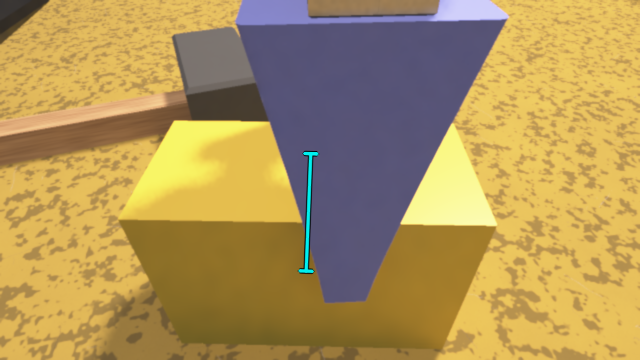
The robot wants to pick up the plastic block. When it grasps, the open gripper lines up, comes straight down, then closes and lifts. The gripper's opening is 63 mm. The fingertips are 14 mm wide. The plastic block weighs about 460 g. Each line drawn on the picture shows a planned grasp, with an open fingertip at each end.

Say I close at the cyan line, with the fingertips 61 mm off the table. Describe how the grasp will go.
It's held firmly, and lifts cleanly.
